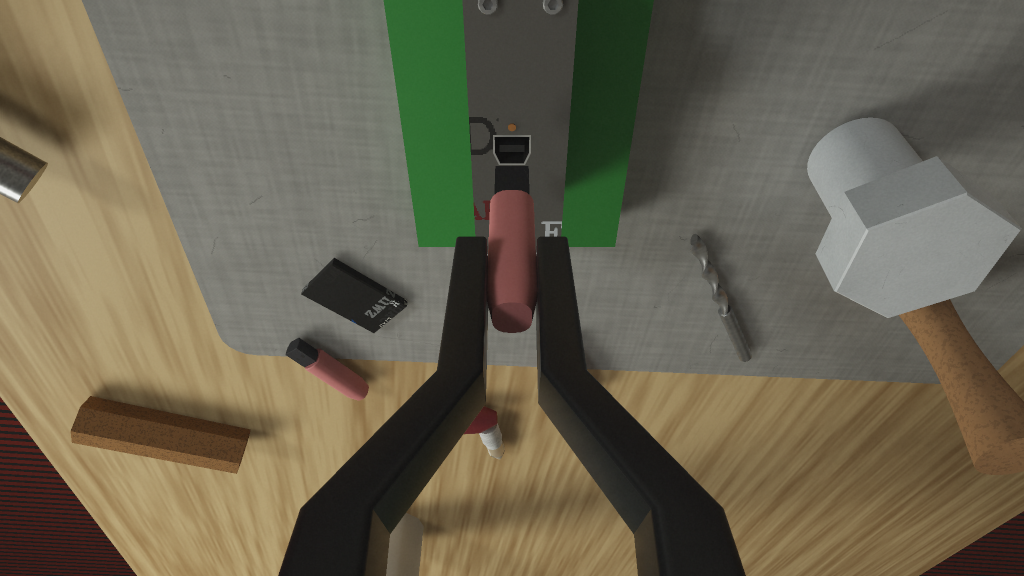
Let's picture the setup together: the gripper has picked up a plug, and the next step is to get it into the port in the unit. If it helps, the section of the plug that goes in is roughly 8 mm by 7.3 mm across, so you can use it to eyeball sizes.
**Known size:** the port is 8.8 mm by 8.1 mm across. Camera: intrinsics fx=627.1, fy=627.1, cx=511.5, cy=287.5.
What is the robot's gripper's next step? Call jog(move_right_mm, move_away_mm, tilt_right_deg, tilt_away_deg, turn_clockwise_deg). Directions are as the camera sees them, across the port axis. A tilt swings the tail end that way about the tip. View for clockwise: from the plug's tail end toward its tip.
jog(0.0, 0.0, 0, 0, 0)
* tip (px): (512, 177)
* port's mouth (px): (511, 150)
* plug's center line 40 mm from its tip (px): (512, 295)
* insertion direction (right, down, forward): [0.00, -0.71, 0.70]
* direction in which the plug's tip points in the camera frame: [0.00, -0.71, 0.70]
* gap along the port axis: 11.9 mm
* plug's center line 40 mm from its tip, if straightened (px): (512, 295)
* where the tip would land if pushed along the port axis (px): (512, 150)
